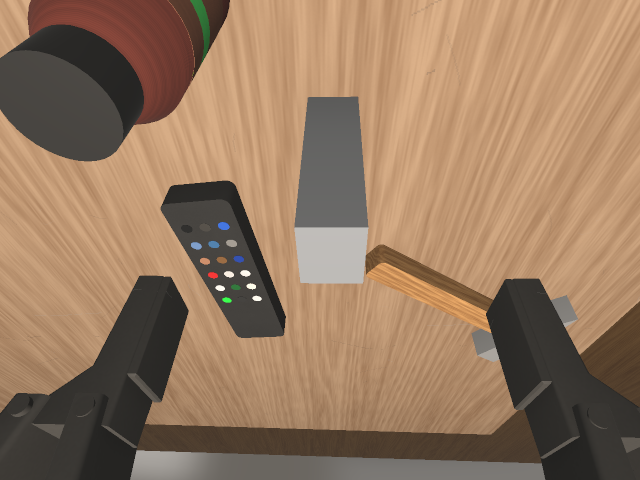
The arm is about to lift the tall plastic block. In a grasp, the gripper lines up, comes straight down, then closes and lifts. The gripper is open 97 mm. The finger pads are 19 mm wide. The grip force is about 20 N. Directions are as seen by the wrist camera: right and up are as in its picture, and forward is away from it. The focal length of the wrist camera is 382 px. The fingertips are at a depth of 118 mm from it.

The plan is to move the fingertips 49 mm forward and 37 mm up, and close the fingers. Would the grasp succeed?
Yes.

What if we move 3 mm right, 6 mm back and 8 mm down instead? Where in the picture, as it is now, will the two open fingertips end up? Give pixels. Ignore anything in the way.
[183, 324] and [513, 328]

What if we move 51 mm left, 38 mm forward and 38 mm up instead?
[91, 188] and [325, 187]

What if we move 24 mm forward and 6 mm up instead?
[203, 268] and [464, 270]
